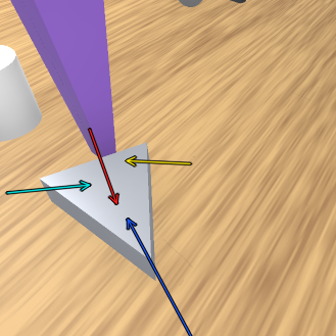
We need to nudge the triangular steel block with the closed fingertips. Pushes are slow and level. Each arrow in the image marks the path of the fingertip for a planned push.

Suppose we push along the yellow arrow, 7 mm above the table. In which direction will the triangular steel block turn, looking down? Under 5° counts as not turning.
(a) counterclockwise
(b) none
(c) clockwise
a
